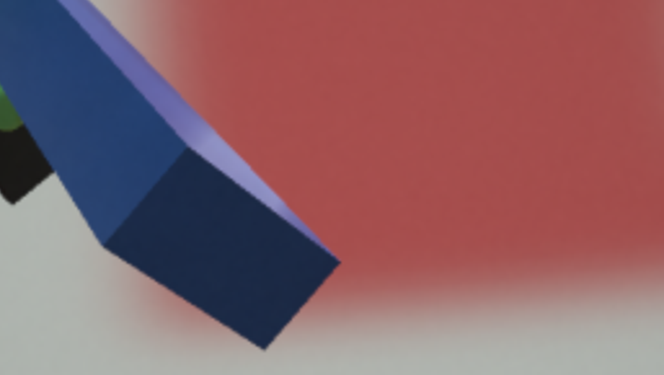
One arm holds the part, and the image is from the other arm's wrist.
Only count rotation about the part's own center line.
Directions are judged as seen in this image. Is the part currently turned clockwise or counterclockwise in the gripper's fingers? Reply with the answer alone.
counterclockwise
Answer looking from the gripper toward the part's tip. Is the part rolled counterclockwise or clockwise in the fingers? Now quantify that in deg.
clockwise, 20 degrees
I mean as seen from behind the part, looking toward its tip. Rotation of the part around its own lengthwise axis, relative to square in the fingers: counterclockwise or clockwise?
clockwise
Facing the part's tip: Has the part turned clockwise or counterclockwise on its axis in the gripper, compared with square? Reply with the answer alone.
counterclockwise
